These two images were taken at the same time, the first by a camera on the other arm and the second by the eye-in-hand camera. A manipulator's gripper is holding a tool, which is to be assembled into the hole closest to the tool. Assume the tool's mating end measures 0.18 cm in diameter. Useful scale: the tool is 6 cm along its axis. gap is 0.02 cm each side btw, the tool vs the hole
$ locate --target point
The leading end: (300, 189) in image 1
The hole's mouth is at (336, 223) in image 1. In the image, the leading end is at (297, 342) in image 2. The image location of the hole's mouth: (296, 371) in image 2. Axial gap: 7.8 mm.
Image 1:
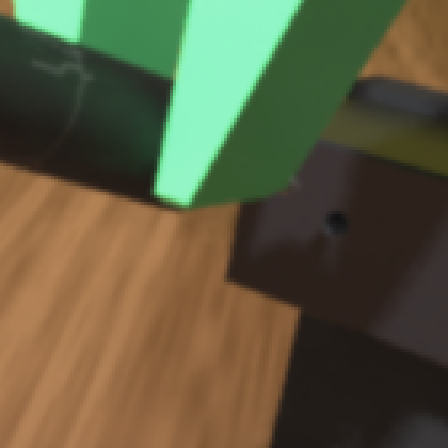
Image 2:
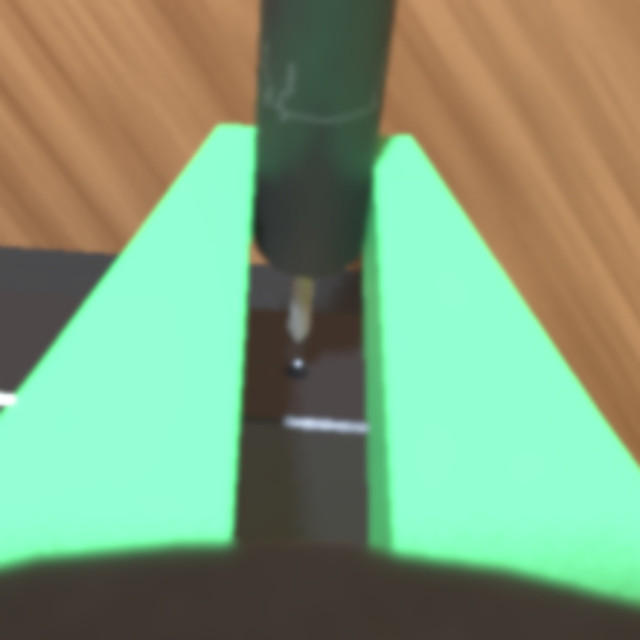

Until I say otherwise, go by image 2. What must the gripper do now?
Tilt the tool's back end 19 deg away from the camera, pivoting on its leading end. Move the tool 4.8 mm away from the camera. Then push it straight in.
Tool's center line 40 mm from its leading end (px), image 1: (38, 103)
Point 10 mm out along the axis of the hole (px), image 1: (273, 242)
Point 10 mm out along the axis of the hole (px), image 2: (302, 293)
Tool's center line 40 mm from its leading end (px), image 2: (320, 83)
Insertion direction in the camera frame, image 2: [-0.01, 0.89, 0.46]
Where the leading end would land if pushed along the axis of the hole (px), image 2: (293, 403)
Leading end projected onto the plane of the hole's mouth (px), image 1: (349, 176)
